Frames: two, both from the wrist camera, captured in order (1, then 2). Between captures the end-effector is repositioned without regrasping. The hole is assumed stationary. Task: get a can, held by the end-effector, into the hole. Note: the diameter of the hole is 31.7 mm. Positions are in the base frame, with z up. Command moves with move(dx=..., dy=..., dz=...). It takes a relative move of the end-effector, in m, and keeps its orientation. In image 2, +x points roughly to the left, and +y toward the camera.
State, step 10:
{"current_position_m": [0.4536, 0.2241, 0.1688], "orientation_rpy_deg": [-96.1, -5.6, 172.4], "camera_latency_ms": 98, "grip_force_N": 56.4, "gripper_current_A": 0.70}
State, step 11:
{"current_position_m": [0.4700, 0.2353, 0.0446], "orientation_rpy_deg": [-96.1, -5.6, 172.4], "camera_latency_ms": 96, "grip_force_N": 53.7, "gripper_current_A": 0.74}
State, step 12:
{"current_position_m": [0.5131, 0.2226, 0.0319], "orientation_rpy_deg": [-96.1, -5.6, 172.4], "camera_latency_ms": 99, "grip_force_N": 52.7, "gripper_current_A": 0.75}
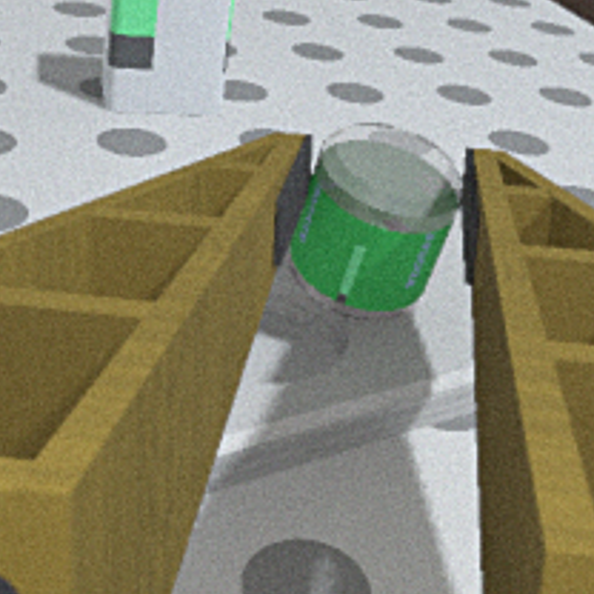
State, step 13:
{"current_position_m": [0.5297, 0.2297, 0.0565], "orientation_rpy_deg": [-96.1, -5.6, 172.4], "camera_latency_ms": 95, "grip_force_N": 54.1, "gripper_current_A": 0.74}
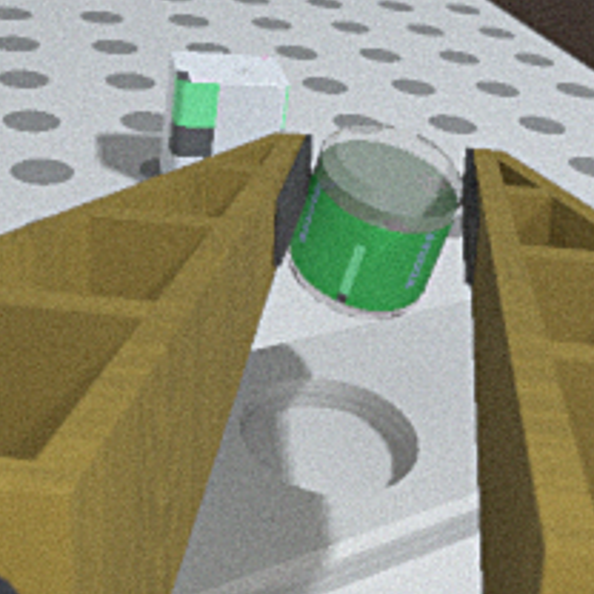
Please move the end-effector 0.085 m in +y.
move(dx=0.0000, dy=0.0850, dz=0.0000)
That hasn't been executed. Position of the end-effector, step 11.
[0.4700, 0.2353, 0.0446]
